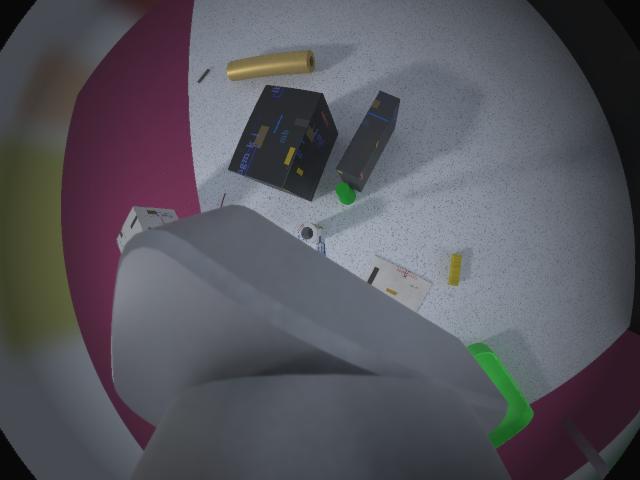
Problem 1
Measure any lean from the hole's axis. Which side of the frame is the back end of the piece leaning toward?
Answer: Right
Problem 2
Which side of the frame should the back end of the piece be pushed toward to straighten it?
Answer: Left
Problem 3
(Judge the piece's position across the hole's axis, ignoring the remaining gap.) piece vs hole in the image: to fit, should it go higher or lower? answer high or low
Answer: low
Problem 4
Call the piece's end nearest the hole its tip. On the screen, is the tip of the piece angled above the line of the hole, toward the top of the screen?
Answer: Yes
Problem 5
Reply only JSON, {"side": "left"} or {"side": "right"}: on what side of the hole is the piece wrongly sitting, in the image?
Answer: {"side": "right"}
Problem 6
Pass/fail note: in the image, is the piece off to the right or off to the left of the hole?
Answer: Off to the right
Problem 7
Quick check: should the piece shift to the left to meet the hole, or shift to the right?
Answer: It should shift to the left.
